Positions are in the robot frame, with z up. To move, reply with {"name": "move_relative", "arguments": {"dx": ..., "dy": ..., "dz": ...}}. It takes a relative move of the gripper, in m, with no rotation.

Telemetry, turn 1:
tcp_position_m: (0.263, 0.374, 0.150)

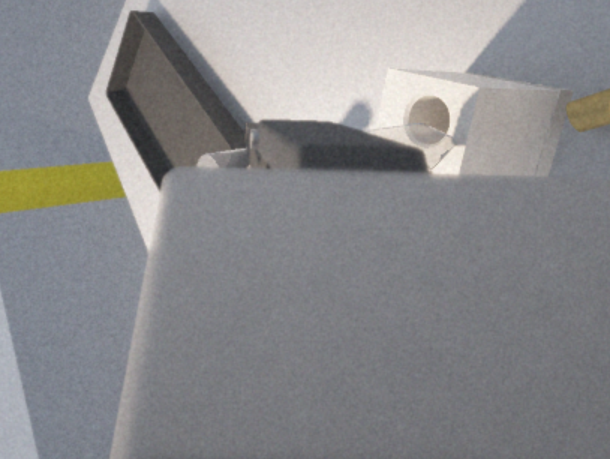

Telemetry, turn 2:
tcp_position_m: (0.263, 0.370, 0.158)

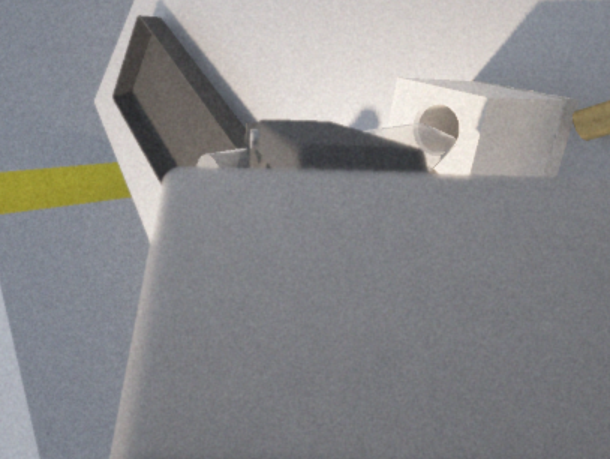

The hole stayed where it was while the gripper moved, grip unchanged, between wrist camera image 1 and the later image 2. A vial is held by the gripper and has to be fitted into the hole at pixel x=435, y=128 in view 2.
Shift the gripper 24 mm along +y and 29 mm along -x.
{"name": "move_relative", "arguments": {"dx": -0.029, "dy": 0.024, "dz": 0.000}}
